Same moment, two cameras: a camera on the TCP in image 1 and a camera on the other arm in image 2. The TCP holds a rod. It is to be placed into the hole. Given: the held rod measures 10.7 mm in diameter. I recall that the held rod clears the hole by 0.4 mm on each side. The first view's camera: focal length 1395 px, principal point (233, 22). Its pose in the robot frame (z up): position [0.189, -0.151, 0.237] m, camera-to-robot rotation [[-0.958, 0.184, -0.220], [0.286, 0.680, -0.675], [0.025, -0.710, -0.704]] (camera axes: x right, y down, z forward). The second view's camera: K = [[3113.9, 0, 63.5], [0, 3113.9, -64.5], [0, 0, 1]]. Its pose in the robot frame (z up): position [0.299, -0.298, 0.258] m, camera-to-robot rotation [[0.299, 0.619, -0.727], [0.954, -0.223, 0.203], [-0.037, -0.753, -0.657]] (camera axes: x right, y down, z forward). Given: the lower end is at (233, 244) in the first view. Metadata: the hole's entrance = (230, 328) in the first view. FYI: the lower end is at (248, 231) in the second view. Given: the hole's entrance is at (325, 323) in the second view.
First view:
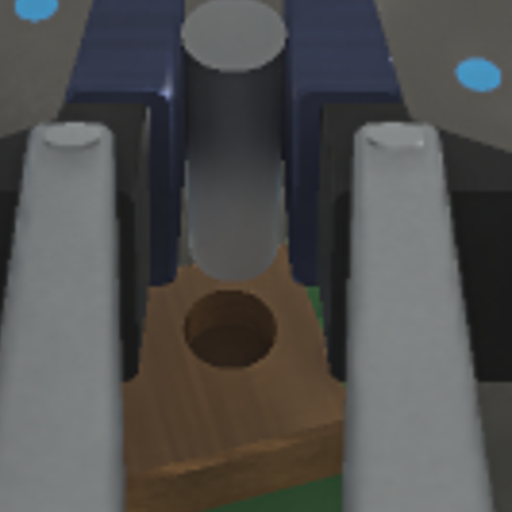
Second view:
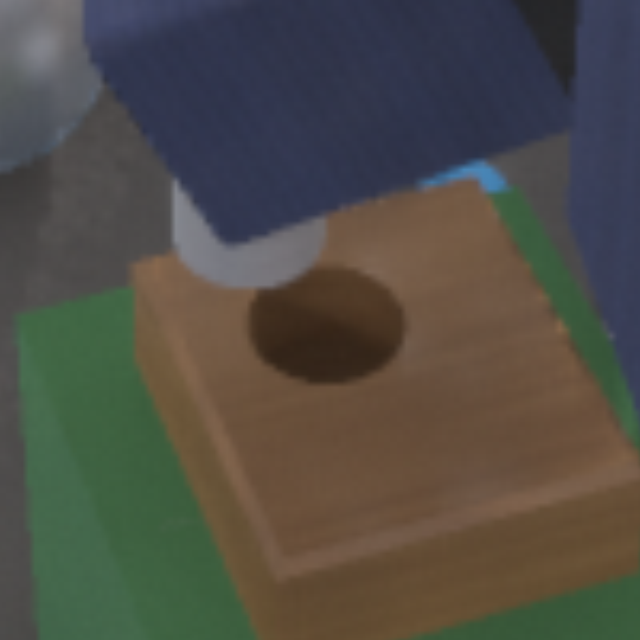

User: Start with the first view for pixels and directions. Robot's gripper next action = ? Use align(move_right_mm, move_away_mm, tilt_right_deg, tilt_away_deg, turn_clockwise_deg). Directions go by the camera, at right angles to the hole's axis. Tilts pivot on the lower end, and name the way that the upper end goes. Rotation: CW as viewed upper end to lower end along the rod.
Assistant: align(0.0, -5.6, 1, 0, 0)
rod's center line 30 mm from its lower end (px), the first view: (233, 76)
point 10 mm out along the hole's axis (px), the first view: (232, 281)
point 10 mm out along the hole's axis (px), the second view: (328, 227)
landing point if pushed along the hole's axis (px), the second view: (248, 324)
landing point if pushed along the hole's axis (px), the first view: (231, 290)
